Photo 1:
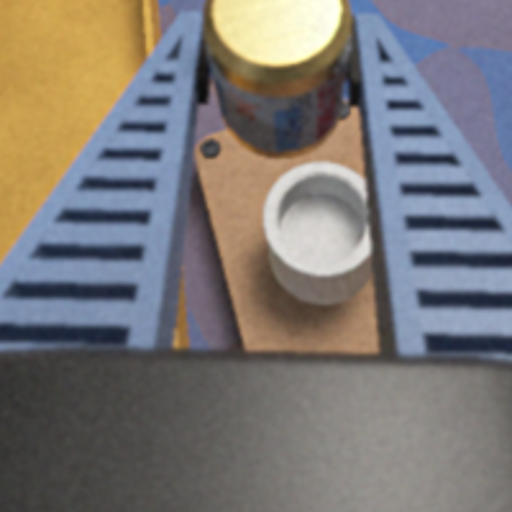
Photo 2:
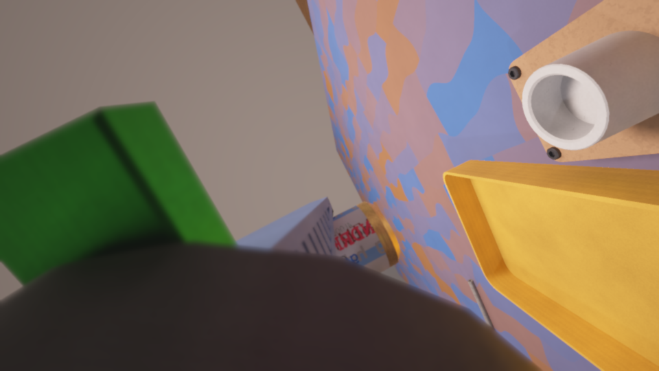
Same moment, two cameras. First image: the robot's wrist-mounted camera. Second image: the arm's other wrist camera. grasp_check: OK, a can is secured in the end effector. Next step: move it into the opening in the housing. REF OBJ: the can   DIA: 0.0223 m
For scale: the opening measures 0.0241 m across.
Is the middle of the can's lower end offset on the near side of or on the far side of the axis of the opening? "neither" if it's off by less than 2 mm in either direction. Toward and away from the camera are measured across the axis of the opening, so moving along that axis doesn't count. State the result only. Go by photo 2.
Near side

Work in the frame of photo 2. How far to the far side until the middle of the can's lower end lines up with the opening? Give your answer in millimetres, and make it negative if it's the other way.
4.0

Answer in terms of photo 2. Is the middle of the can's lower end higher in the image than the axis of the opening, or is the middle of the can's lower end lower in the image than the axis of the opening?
Lower

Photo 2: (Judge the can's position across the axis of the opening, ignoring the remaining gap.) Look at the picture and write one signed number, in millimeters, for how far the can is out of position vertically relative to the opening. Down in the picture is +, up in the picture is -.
+10.4 mm

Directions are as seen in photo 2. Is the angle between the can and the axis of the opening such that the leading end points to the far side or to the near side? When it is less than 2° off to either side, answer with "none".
Far side

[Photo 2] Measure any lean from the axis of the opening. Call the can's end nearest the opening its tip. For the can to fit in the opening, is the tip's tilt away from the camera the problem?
Yes
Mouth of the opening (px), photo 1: (321, 215)
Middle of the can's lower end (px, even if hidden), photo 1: (281, 105)
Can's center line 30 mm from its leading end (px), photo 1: (276, 22)
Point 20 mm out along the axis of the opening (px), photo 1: (321, 184)
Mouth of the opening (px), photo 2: (558, 109)
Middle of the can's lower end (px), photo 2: (384, 228)
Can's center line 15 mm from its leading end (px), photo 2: (344, 250)
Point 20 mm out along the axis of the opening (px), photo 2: (506, 134)
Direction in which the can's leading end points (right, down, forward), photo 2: [0.89, -0.44, 0.10]
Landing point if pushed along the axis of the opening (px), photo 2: (585, 131)
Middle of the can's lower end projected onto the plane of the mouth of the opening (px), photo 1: (294, 247)

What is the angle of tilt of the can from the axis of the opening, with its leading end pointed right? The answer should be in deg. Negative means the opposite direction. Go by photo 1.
-1
